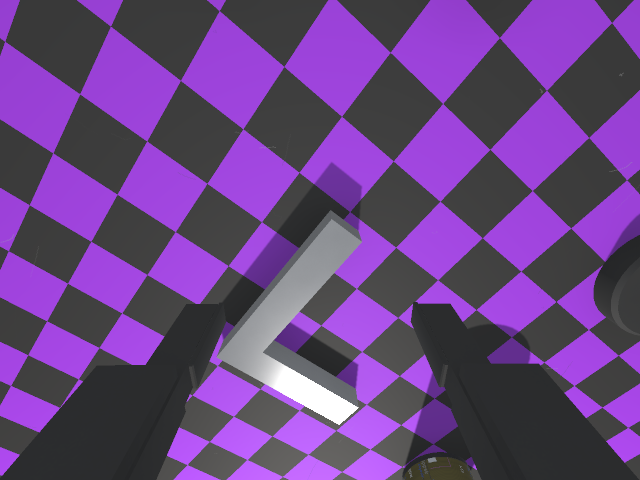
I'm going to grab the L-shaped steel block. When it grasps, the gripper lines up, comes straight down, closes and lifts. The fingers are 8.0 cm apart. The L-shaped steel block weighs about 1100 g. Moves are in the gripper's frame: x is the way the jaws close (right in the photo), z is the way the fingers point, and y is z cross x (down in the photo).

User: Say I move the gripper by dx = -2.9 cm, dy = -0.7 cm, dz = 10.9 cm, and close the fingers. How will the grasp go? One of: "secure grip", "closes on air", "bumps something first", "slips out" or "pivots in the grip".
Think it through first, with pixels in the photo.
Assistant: Open fingertips: [225, 215] and [333, 215]
Their height above the table: 0.2 cm
Way in: a finger hits the L-shaped steel block at [336, 230].
Answer: bumps something first

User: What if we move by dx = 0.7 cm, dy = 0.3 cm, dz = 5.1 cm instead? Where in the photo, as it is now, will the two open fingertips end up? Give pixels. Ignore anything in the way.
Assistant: [261, 264] and [398, 264]

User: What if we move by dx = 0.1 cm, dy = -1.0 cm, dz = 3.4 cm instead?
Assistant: [242, 256] and [397, 256]
